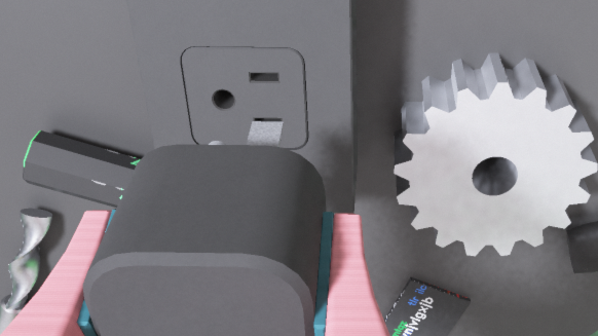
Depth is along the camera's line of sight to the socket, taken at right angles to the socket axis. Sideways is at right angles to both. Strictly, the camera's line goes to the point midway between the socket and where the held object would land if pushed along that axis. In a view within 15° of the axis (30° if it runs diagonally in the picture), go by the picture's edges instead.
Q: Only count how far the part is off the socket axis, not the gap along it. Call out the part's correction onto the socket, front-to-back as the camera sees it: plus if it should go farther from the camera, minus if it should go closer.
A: +9.0 mm
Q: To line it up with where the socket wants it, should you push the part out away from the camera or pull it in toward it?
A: Push out
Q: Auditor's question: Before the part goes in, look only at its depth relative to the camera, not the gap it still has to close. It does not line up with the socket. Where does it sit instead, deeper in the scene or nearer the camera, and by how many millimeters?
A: Nearer the camera, 9.0 mm
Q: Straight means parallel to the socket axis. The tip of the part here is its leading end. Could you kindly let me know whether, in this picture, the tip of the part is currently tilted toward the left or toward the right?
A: The tip is tilted toward the left.
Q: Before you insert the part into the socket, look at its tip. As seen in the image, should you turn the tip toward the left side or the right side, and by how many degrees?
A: The right side, 2 degrees
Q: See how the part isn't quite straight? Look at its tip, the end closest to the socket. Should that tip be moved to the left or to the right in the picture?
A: Right
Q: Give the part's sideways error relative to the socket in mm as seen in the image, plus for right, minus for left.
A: +3.6 mm
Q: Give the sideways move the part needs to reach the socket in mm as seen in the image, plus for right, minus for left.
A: -3.6 mm
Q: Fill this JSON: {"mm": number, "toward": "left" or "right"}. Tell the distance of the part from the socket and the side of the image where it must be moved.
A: {"mm": 3.6, "toward": "left"}
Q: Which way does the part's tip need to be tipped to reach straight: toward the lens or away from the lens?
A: Away from the lens, by 4°.
